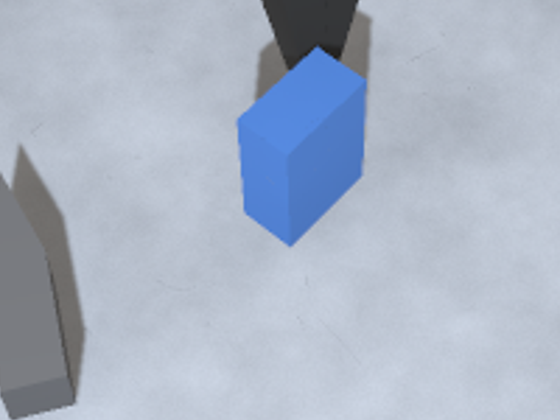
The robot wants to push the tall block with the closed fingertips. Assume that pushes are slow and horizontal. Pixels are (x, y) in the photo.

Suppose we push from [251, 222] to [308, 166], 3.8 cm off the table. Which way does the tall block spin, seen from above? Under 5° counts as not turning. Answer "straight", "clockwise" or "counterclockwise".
counterclockwise
